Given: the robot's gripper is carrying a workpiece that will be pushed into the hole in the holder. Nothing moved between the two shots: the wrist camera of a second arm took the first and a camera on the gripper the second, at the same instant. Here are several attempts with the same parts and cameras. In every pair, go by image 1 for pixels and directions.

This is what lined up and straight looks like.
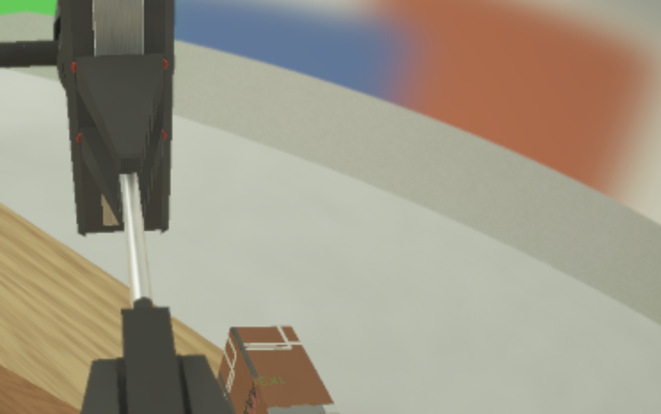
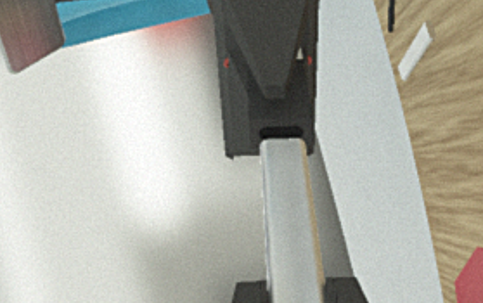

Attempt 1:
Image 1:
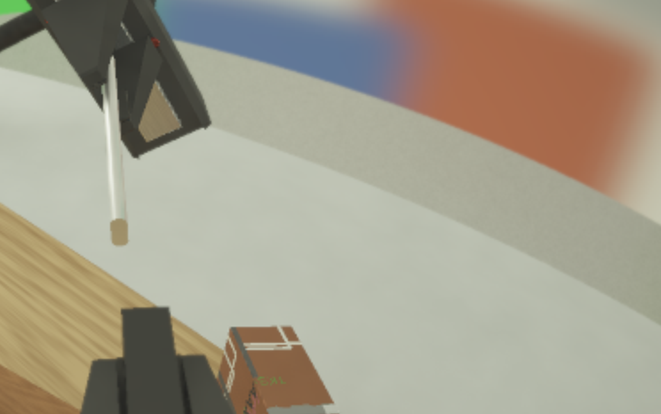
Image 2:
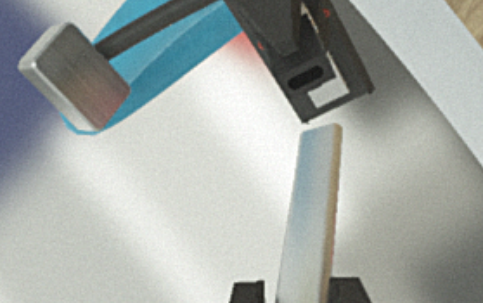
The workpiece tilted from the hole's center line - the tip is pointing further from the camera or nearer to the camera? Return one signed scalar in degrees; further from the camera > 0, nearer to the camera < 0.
15
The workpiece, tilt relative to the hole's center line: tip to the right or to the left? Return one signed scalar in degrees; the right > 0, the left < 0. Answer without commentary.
-1
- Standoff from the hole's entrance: 42.3 mm

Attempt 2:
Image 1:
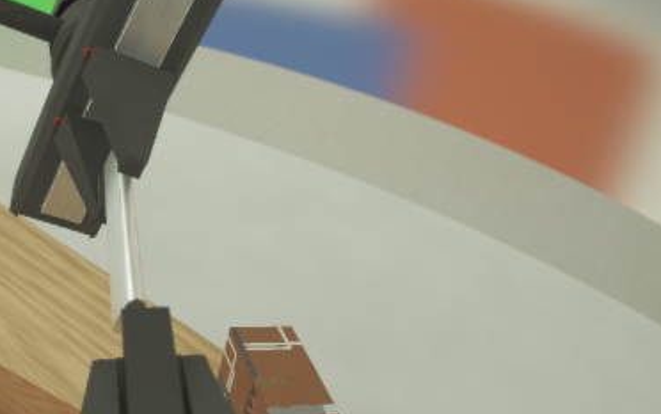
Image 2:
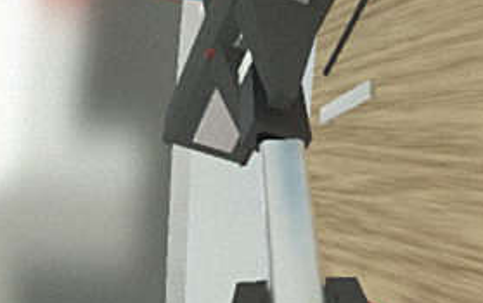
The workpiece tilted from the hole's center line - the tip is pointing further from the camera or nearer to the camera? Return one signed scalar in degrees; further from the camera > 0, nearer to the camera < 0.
0
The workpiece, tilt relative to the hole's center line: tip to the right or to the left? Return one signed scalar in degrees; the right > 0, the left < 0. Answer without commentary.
0
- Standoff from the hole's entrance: 6.6 mm

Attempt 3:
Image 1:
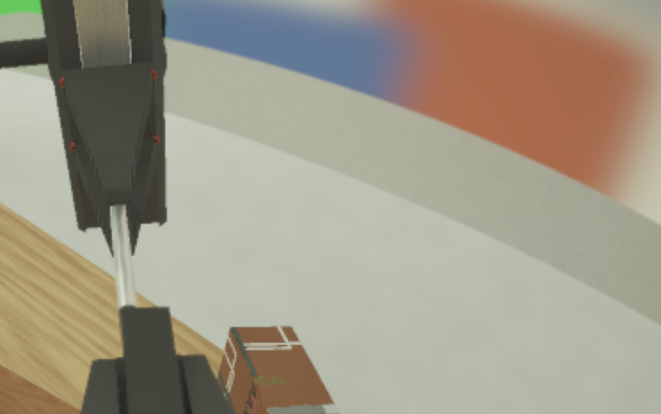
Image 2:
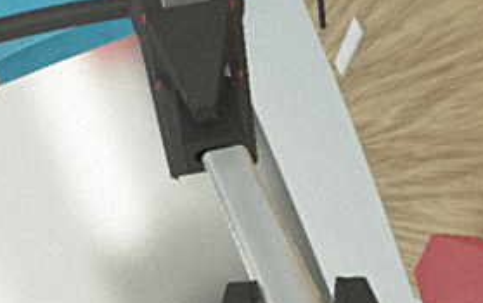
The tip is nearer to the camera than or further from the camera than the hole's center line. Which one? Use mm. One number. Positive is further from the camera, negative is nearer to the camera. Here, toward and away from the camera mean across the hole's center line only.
2.1
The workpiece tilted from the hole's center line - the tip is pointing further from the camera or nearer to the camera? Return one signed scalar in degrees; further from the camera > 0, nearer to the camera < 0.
-8
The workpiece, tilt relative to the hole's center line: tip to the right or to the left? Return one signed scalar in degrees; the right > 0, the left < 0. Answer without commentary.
1
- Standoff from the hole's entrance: 5.9 mm

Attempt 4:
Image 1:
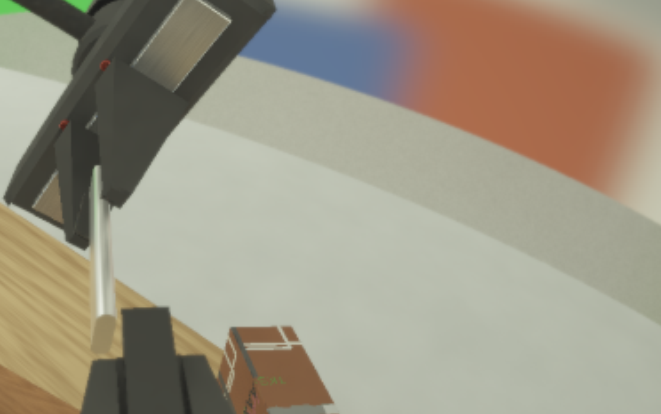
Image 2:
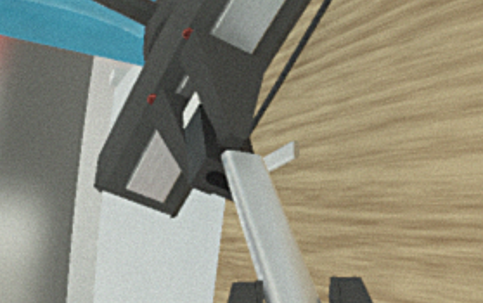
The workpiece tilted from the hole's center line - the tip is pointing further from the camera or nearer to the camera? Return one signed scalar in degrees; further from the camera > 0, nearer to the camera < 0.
-5
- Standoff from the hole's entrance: 1.2 mm
